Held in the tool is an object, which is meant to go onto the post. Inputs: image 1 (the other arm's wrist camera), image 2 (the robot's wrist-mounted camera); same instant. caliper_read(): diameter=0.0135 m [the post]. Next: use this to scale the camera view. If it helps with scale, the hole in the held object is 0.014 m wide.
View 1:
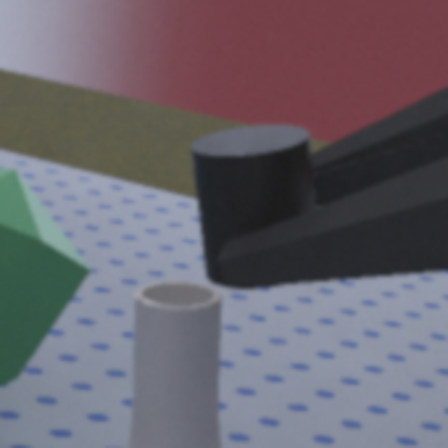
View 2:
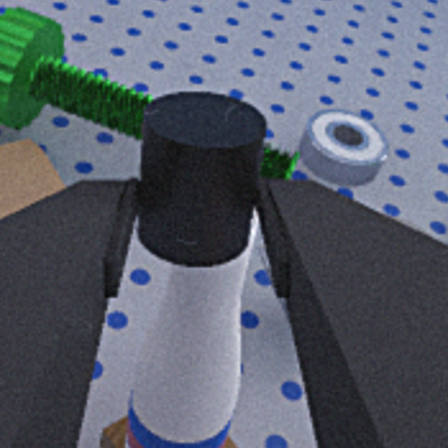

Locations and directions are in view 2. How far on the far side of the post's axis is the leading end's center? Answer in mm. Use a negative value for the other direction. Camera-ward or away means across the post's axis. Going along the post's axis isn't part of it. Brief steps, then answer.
View 2: leading end at (192, 233), post at (220, 208)
View 1: leading end at (263, 270), post at (178, 294)
Let g be the gap along the axis, d the offset away from view 2's camera, and s the offset to the right in view 2
s ≈ -3.5 mm
In view 2 it looks -4.5 mm out along the axis: 0.76 g + 0.65 d + 0.01 s = -4.5
In view 1 it looks 12.3 mm across the axis (right is positive): -0.93 d + 0.36 s = 12.3
Solving: g = 6.6 mm, d = -14.6 mm
So: -14.6
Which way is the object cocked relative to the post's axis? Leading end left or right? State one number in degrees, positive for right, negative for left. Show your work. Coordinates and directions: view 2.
Leading end at (192, 233)
10 mm back along its center line: (199, 176)
If it were straight, that would be at (201, 182)
The difference has a component of 3.8 px left
At about 7.11 px/mm, that's 3.8 / 7.11 = 0.5 mm
Its tail end leans asin(0.5 / 10) = 3° that way, so its leading end points right
So: +3
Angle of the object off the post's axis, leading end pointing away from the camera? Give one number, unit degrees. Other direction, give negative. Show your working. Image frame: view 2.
If it were straight, the object would be seen about 47° from end-on
It's seen about 55° from end-on
Its tail end leans 55 - 47 = 8° away from the camera, so its leading end points toward the camera
So: -8
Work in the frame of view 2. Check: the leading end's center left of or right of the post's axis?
left
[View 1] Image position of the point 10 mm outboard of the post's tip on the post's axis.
(179, 230)
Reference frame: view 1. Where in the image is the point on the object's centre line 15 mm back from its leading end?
(253, 170)
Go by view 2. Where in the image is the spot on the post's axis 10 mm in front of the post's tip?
(229, 162)
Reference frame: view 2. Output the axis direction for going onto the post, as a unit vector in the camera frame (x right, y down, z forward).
[-0.13, 0.78, 0.61]
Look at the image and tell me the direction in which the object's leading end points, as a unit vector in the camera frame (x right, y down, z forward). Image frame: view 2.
[-0.09, 0.86, 0.50]
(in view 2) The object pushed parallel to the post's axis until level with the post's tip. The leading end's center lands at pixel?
(187, 264)
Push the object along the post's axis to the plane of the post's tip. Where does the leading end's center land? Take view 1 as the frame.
(261, 314)
